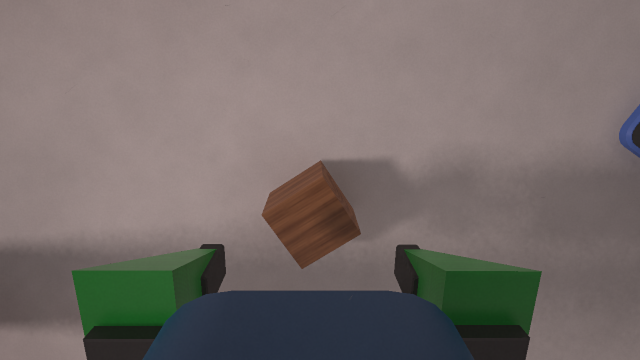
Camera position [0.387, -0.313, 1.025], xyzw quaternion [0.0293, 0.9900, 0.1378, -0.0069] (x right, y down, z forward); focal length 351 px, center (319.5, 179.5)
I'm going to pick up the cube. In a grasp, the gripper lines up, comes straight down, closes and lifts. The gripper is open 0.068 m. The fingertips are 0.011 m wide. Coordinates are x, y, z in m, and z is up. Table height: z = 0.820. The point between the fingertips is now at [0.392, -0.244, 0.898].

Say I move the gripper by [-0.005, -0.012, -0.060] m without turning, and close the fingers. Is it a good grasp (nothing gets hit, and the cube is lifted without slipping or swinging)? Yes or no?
Yes
